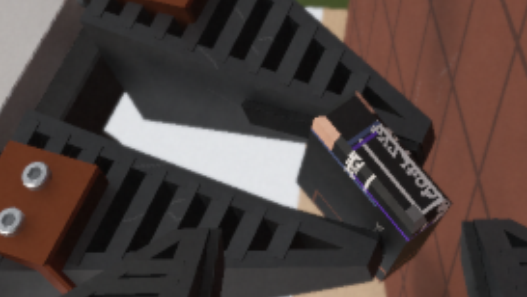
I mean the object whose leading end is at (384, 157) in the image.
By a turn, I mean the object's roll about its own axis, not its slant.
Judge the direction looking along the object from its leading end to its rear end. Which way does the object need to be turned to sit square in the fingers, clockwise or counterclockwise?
Counterclockwise
